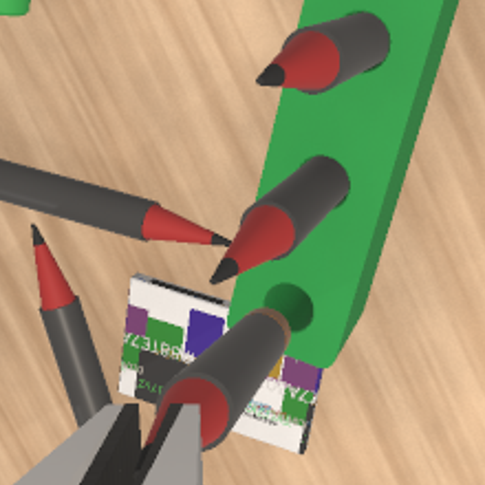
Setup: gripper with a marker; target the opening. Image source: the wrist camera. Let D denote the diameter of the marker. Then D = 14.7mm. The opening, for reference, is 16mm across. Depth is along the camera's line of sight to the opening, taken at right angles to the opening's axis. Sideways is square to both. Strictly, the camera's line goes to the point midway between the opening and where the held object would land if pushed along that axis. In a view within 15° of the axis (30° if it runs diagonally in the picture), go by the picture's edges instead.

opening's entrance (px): (287, 308)
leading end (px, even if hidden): (265, 333)
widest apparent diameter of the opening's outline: 53 px
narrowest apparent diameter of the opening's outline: 46 px
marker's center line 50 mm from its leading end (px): (226, 376)
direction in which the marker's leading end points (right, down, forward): [0.06, -0.01, 1.00]
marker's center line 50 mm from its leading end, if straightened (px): (185, 431)
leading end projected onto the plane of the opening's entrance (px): (287, 305)
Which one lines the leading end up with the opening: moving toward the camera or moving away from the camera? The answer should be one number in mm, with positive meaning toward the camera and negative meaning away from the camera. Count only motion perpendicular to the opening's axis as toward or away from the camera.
-0.8
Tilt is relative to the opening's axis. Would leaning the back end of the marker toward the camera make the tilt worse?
Yes
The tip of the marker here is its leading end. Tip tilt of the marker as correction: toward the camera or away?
As correction, the tip should be tilted 19° toward the camera.
